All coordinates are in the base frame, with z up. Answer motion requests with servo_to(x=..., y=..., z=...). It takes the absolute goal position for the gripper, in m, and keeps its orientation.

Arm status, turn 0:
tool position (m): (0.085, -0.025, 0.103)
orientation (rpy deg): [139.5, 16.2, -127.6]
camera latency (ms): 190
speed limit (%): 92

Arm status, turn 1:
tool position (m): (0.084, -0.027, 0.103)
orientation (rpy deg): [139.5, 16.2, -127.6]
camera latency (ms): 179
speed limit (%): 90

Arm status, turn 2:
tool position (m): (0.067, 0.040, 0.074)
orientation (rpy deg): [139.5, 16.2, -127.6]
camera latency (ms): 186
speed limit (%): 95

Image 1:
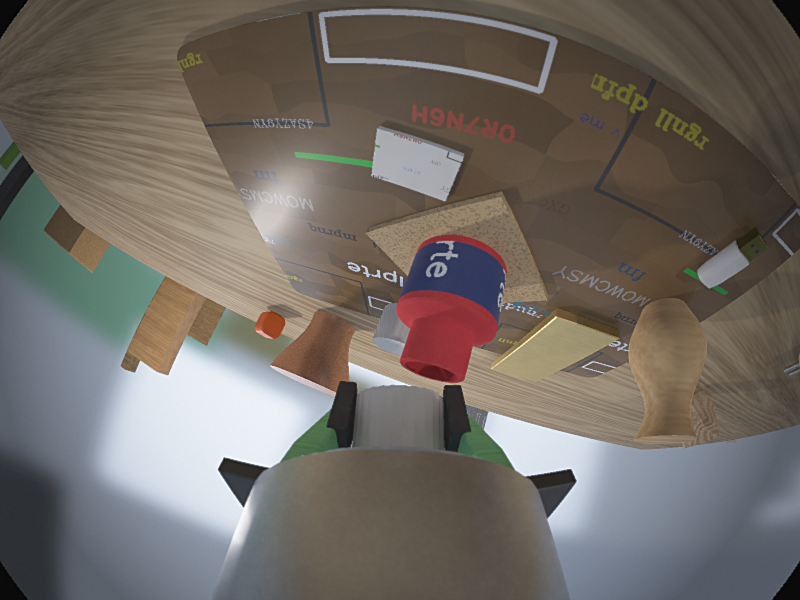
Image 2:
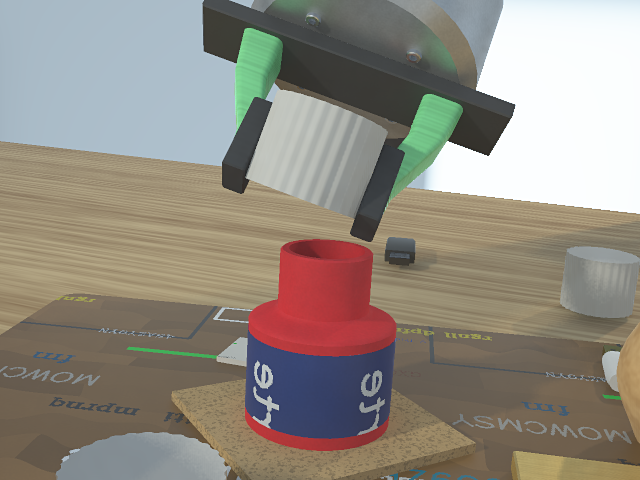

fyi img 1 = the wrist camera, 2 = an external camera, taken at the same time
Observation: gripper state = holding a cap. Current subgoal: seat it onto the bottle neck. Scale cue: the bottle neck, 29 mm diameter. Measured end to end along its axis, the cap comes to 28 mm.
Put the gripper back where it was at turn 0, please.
servo_to(x=0.085, y=-0.025, z=0.103)
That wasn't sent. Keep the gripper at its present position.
servo_to(x=0.067, y=0.040, z=0.074)
